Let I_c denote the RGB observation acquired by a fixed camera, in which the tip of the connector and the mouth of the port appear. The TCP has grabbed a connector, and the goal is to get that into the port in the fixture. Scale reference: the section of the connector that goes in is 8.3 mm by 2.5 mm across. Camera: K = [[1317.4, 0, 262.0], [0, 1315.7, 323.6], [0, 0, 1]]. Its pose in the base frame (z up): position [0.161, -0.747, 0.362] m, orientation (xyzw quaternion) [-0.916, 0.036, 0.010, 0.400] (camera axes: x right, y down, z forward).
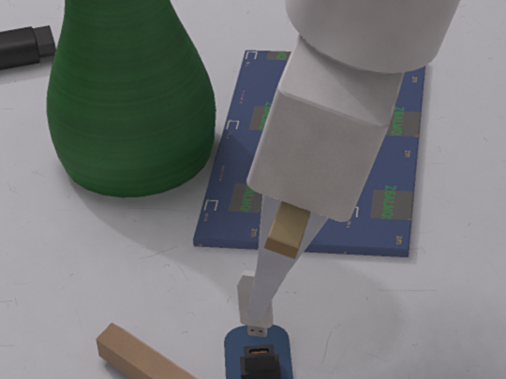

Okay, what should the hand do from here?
Turn the connector 17° counterclockwise, as seen from its tail end. Then slide it straight in.
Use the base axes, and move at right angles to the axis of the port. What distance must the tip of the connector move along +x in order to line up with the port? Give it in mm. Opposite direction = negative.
0
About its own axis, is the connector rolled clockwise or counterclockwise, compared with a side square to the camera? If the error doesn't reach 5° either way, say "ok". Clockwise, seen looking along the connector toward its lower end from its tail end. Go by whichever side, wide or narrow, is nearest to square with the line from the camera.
Clockwise
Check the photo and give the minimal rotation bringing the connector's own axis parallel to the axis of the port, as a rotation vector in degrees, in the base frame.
[-1, 0, 0]
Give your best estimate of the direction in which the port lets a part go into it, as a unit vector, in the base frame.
[0.00, 0.00, -1.00]
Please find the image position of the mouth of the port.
(258, 350)
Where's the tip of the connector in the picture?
(257, 334)
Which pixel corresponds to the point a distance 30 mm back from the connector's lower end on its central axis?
(253, 281)
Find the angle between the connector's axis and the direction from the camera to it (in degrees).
46°
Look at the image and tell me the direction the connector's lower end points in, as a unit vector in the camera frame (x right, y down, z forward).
[0.05, 0.72, 0.69]
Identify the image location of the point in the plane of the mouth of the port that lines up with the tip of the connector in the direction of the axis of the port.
(258, 350)
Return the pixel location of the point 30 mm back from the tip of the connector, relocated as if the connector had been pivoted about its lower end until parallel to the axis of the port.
(253, 280)
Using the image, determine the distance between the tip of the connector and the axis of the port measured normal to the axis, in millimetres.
0 mm
